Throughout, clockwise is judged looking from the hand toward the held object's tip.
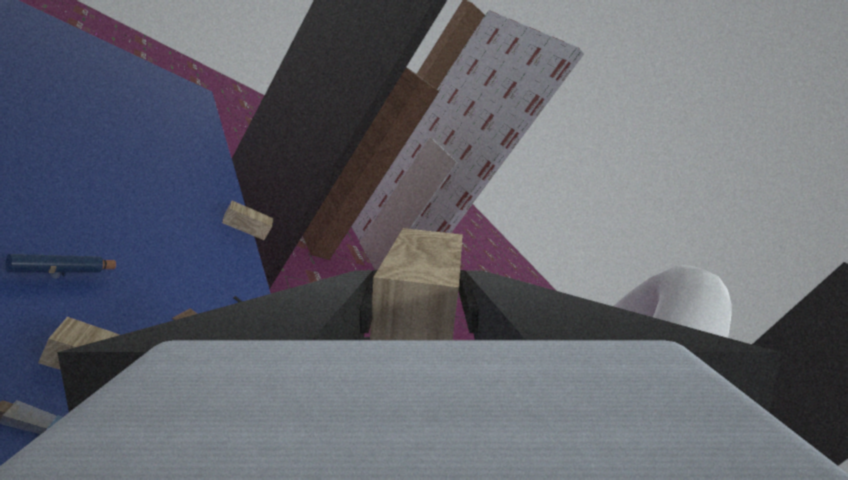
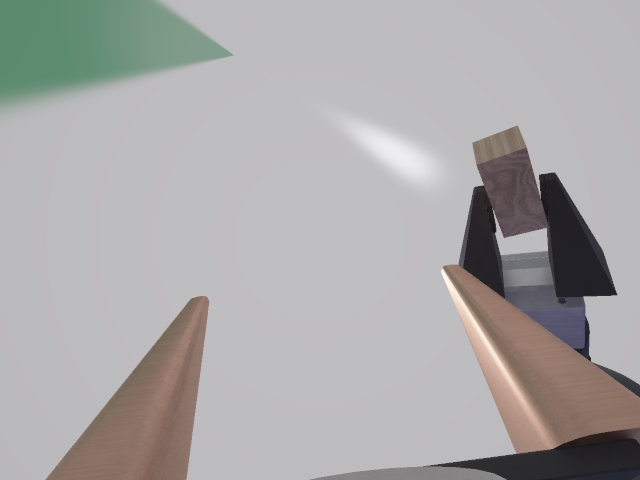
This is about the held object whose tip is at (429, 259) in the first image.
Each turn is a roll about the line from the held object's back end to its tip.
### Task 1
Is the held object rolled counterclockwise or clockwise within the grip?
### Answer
Clockwise
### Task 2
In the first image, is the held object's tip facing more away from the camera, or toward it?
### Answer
Away
